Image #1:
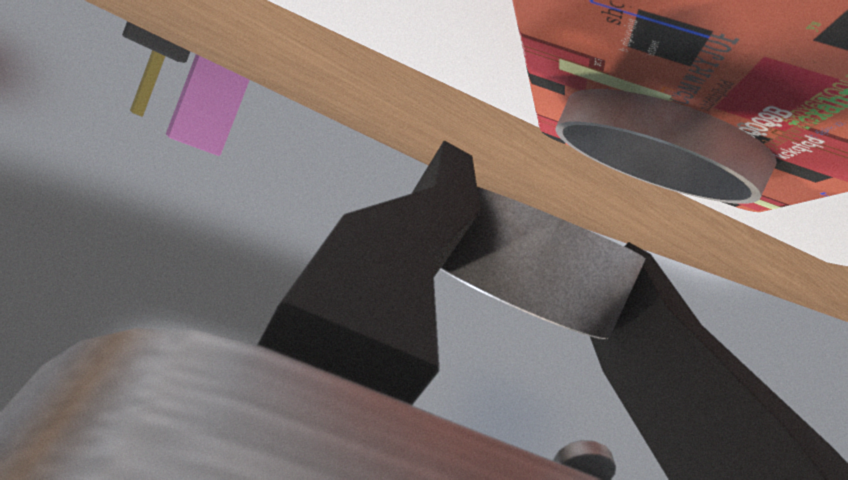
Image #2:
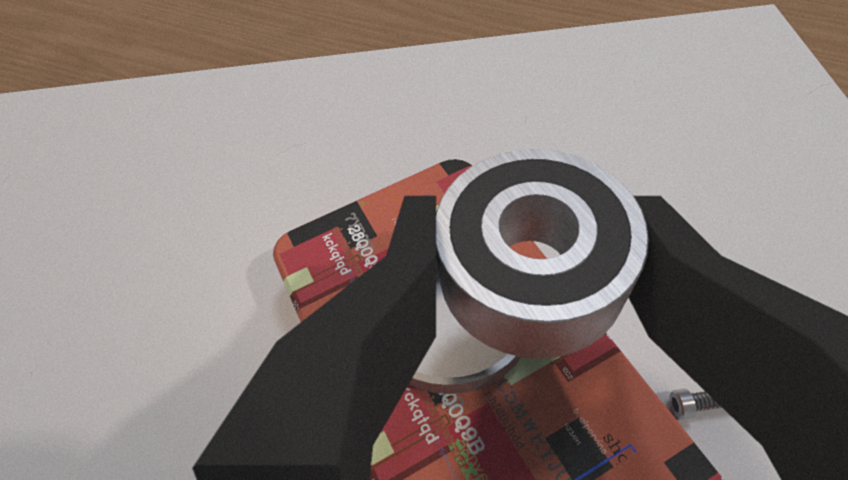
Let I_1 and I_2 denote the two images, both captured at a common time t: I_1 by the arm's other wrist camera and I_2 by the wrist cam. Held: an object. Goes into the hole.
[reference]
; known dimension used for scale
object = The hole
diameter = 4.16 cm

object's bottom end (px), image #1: x=547, y=219
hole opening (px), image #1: x=650, y=164
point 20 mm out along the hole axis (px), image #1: x=613, y=246
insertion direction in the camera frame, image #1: [0.39, -0.92, -0.07]
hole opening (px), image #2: x=449, y=299
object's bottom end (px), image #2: x=531, y=270
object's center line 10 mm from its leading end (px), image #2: x=535, y=245
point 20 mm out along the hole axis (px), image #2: x=444, y=259
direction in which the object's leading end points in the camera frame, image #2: [0.07, 0.55, 0.83]
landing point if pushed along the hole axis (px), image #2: x=524, y=311
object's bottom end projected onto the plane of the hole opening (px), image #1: x=588, y=127

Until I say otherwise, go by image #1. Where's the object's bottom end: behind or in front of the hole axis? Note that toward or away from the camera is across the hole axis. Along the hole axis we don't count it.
in front

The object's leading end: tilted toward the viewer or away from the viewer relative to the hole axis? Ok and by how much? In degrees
0°
